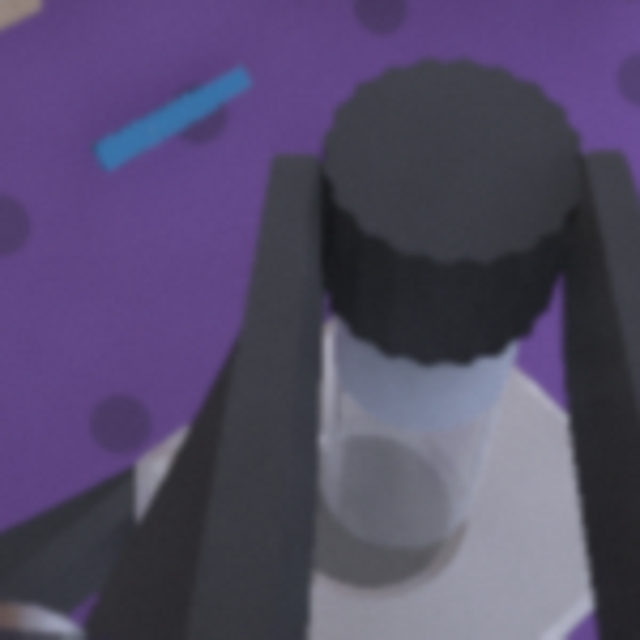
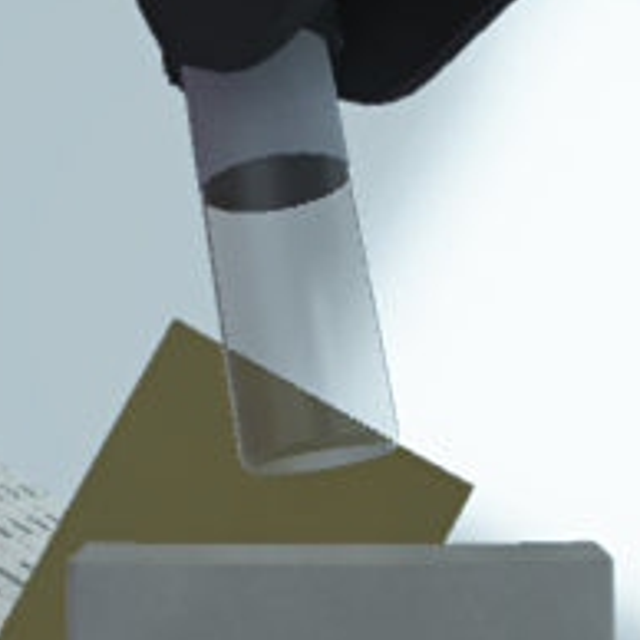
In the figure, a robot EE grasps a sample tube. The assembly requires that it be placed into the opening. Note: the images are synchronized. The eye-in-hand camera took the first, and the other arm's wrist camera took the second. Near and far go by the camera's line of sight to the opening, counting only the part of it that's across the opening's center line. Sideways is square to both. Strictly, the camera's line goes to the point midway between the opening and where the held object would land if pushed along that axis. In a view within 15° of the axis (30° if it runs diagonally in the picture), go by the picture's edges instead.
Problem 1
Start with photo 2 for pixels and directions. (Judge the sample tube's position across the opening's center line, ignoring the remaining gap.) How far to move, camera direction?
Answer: 1.5 mm toward the camera.
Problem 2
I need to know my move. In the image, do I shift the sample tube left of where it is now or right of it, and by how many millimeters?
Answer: Left of it, 1.2 mm
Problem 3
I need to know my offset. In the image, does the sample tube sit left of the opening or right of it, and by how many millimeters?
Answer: Right of it, 1.2 mm
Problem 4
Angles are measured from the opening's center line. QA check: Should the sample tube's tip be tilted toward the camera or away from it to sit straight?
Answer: The tip should be tilted 3° away from the camera.
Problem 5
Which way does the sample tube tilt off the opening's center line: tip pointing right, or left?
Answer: right
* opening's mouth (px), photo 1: (369, 506)
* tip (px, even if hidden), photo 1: (399, 486)
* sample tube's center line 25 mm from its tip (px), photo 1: (420, 365)
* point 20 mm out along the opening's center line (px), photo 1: (399, 451)
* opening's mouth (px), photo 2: (310, 546)
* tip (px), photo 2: (322, 460)
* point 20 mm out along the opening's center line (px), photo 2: (309, 324)
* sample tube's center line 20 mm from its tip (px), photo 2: (287, 251)
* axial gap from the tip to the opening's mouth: 7.8 mm
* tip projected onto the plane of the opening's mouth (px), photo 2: (323, 546)
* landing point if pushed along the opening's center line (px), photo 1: (387, 506)
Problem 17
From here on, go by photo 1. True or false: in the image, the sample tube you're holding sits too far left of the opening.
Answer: False
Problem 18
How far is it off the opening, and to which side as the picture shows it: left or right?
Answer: 1.6 mm to the right
